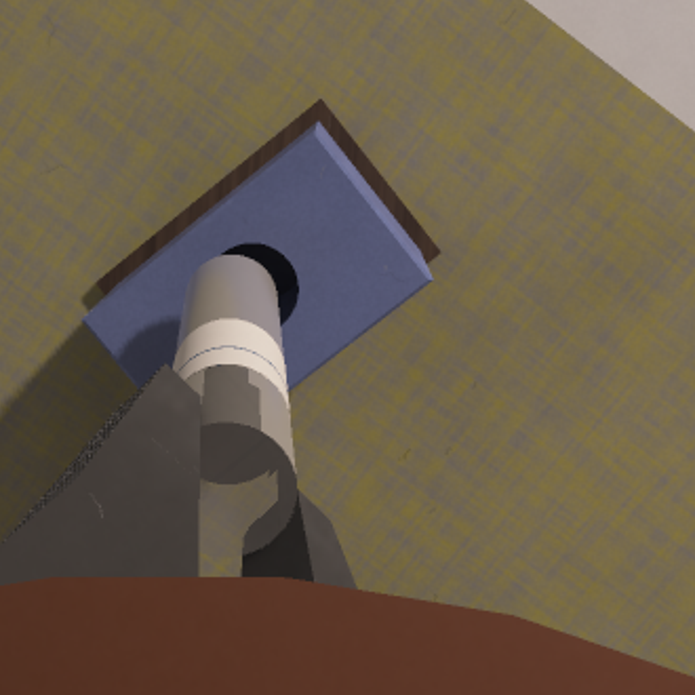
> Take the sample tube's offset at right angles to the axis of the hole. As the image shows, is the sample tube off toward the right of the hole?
No
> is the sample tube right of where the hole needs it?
no
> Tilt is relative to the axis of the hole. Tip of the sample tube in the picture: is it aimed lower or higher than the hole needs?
higher
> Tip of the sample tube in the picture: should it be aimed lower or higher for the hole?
lower
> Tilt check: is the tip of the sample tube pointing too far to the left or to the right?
left
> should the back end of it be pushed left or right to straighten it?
left
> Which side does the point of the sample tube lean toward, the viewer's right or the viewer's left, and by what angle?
The viewer's left, 4°
